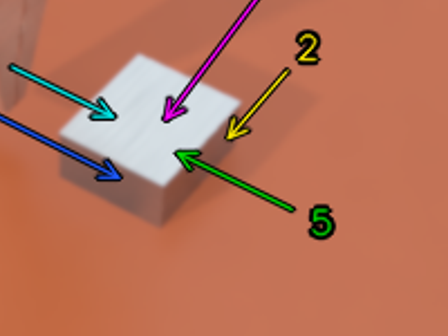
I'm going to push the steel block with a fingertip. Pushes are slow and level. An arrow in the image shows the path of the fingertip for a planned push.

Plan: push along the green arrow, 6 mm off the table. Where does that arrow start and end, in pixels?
From (292, 209) to (178, 153)

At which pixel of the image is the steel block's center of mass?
(149, 139)

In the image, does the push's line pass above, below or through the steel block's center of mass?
Through it

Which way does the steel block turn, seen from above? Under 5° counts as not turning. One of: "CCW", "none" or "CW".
none
